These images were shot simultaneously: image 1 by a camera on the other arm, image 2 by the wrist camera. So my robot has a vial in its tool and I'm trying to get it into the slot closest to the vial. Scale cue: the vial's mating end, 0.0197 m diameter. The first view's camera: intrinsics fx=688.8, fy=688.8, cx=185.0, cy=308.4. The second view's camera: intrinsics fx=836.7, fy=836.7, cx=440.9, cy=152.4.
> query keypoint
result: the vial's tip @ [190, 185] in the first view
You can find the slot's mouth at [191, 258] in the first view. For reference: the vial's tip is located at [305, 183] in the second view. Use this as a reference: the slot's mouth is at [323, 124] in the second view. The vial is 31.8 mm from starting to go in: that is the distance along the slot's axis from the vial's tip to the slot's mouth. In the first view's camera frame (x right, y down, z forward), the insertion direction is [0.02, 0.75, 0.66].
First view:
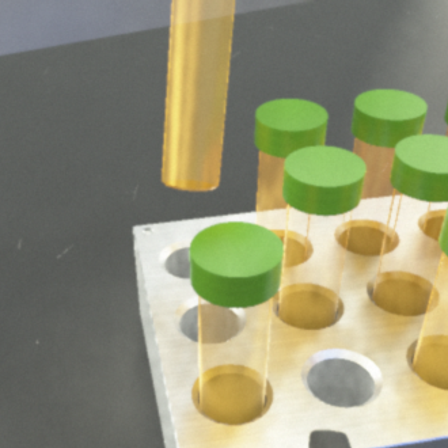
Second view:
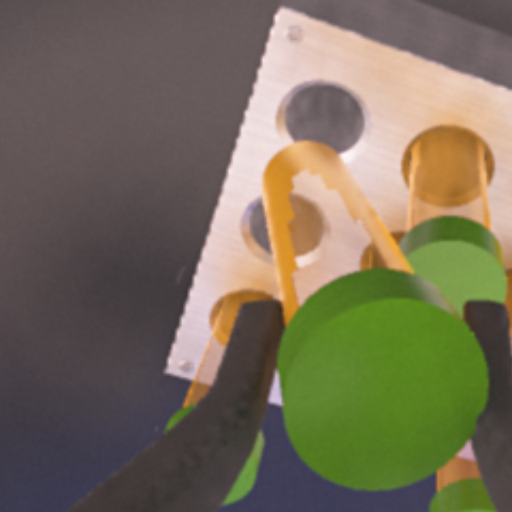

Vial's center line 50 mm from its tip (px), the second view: [334, 257]
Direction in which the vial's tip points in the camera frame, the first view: [-0.07, 0.92, 0.37]
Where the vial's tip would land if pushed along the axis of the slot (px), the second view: [323, 124]
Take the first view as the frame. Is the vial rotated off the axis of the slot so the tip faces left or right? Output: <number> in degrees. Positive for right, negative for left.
-5.5
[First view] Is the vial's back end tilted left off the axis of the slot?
No
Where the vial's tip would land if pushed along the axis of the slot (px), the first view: [191, 258]
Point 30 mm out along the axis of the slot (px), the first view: [190, 189]
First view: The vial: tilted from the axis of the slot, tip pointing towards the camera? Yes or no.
Yes
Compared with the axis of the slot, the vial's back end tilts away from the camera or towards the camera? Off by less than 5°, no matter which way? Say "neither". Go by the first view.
Away
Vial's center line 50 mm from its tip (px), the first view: [201, 29]
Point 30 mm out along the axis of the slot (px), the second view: [307, 179]
